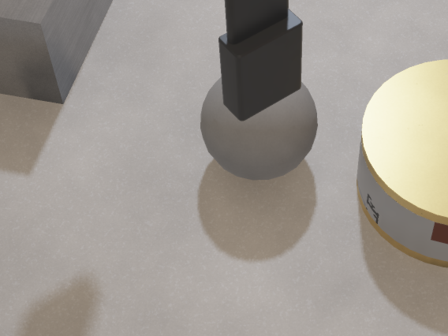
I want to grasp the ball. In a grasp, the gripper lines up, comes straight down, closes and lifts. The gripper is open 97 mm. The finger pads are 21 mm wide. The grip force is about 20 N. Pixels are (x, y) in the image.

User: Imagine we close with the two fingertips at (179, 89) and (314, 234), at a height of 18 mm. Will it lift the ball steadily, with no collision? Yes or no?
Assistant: Yes
